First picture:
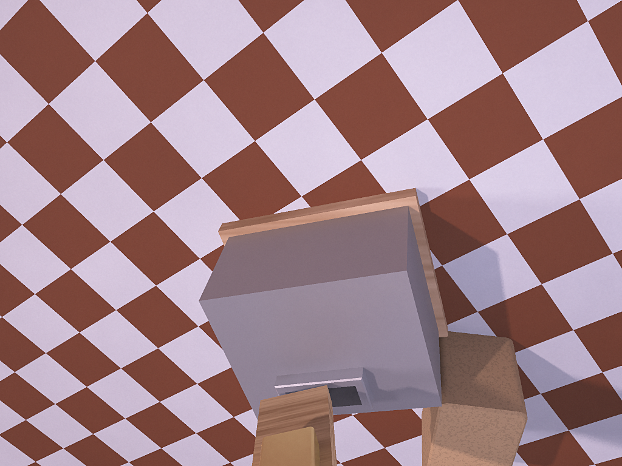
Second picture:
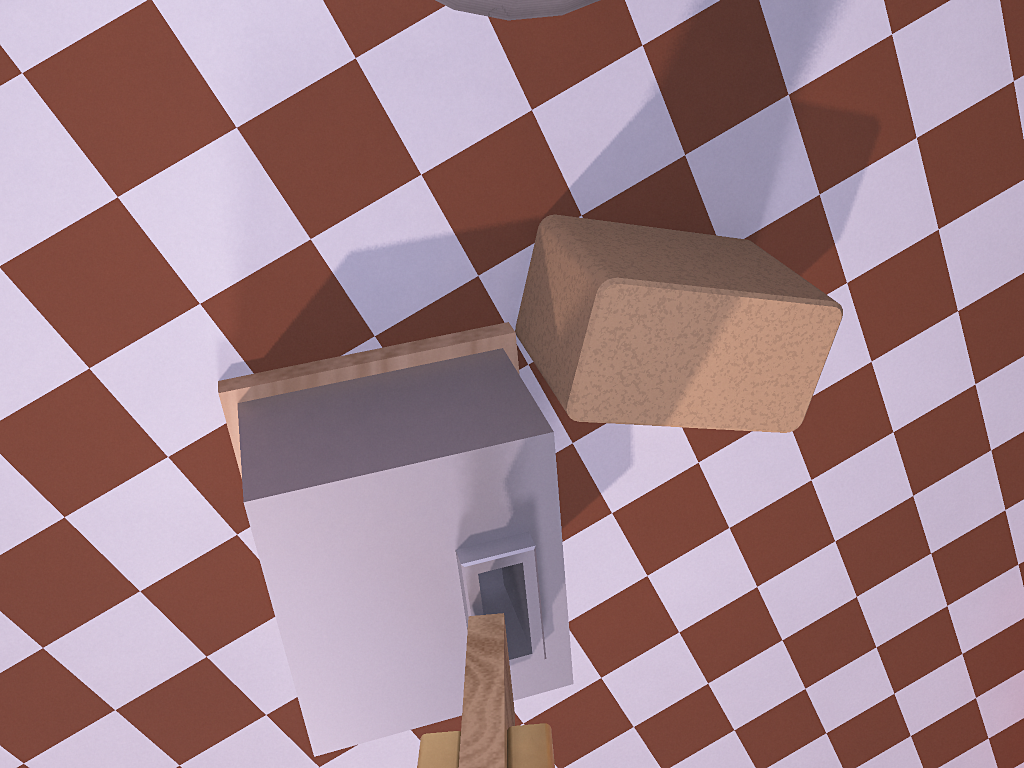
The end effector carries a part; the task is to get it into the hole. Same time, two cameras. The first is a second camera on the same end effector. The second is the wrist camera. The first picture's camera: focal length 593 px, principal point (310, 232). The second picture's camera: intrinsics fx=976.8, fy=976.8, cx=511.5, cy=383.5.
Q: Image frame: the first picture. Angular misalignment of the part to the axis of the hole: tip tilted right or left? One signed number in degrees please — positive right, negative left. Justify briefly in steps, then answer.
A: Tip at (296, 401)
10 mm back along its center line: (295, 422)
If it were straight, that would be at (289, 431)
The difference has a component of 4.3 px right
At about 3.83 px/mm, that's 4.3 / 3.83 = 1.1 mm
Its back end leans asin(1.1 / 10) = 6° that way, so its tip points left
Answer: -6
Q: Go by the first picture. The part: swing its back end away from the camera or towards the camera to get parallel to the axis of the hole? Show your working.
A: If it were straight, the part would be seen about 50° from end-on
It's seen about 33° from end-on
Its back end leans 50 - 33 = 17° towards the camera, so its tip points away from the camera
Answer: Away
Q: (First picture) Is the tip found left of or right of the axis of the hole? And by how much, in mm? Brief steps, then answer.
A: Tip at (296, 401), hole at (323, 398)
Gap along the axis ≈ 4.0 mm
Pushed straight in, it lands at (298, 390)
Its miss has a component of 25.7 px left
Scale that way ≈ 3.55 px/mm
Offset = 25.7 / 3.55 = 7.2 mm
Answer: Left, 7.2 mm
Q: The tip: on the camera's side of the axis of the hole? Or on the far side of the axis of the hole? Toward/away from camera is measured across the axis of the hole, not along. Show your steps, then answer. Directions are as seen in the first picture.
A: The first picture: tip at (296, 401), hole at (323, 398)
The second picture: tip at (492, 664), hole at (506, 615)
Let g be the gap along the axis, d the offset away from the first picture's camera, and s the offset to the right in the first picture
s ≈ -7.2 mm
In the first picture it looks 2.0 mm out along the axis: 0.76 g + 0.65 d + 0.02 s = 2.0
In the second picture it looks -5.2 mm across the axis (right is positive): 0.82 d + 0.58 s = -5.2
Solving: g = 3.9 mm, d = -1.2 mm
Answer: Camera's side
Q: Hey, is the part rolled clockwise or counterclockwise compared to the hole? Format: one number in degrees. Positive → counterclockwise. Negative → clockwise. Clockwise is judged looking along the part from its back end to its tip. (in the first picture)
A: -1
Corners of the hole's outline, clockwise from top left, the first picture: (284, 392), (355, 385), (362, 404), (292, 410)
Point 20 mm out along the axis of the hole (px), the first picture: (313, 459)
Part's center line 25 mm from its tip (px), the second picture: (490, 762)
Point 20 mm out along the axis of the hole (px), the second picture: (540, 702)
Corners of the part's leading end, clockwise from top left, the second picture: (468, 615), (504, 612), (514, 710), (480, 713)
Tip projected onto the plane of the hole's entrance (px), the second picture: (486, 647)
